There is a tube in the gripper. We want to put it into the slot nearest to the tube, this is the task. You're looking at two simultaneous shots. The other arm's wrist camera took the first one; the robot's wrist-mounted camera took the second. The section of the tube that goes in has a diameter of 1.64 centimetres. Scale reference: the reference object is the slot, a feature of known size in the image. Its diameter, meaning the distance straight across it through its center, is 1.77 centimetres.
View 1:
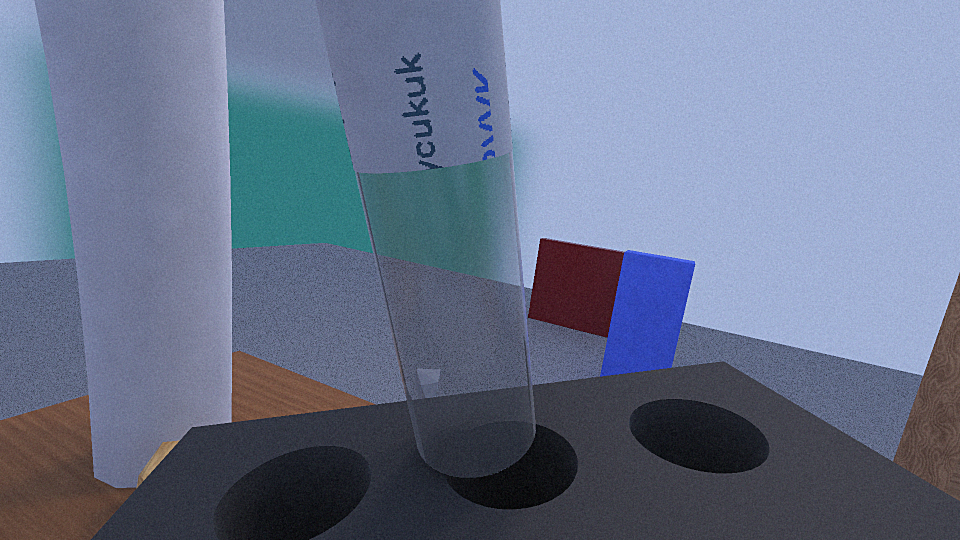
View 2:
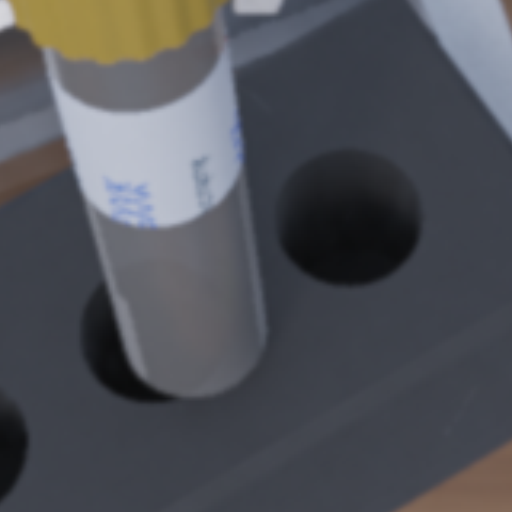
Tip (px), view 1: (476, 434)
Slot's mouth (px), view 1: (509, 458)
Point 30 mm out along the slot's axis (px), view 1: (500, 231)
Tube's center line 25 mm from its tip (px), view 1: (451, 266)
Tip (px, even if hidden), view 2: (196, 336)
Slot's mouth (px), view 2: (153, 330)
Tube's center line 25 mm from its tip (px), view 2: (172, 221)
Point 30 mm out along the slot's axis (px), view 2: (117, 235)
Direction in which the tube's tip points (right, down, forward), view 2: [0.12, 0.60, 0.79]
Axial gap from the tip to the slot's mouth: 0.17 cm
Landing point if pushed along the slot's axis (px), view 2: (197, 340)
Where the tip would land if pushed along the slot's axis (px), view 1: (477, 444)

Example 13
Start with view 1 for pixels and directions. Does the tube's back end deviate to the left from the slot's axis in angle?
Yes

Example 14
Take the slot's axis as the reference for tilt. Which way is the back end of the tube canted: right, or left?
It's canted left.

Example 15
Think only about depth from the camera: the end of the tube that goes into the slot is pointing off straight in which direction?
Away from the camera

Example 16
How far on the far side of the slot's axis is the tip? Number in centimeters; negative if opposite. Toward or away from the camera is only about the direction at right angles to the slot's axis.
0.33

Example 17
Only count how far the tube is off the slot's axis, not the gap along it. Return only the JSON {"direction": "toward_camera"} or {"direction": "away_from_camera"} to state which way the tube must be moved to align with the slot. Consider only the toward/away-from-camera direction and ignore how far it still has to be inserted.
{"direction": "toward_camera"}

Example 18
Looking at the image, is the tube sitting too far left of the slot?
Yes

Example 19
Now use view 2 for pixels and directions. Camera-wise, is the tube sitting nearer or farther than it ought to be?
nearer

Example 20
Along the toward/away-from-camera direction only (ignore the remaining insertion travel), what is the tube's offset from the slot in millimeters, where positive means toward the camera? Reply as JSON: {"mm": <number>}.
{"mm": 3.1}

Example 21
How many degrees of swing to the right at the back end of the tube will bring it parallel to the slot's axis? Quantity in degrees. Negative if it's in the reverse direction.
-3

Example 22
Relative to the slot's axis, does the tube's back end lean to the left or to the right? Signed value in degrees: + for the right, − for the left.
3
